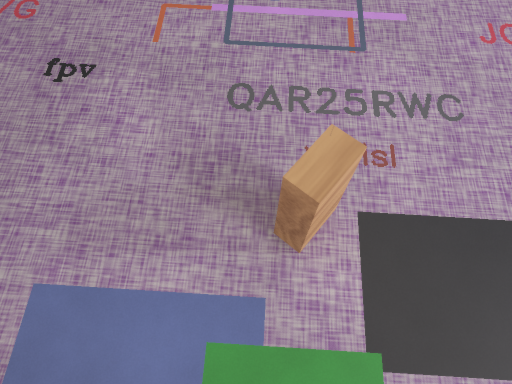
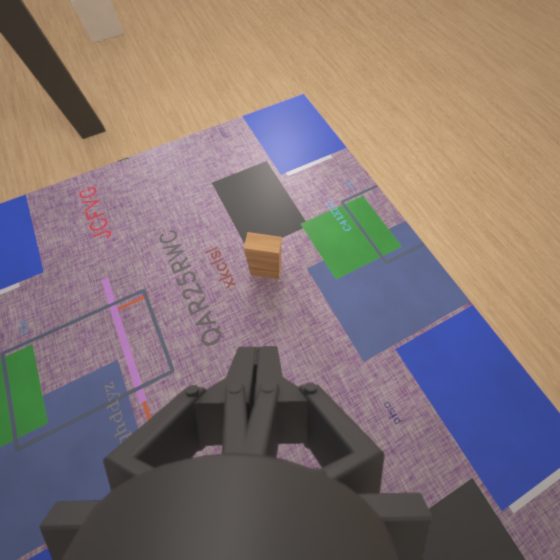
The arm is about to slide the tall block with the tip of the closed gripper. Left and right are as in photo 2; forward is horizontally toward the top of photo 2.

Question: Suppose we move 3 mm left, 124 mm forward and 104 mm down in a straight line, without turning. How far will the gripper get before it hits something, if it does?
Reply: About 139 mm
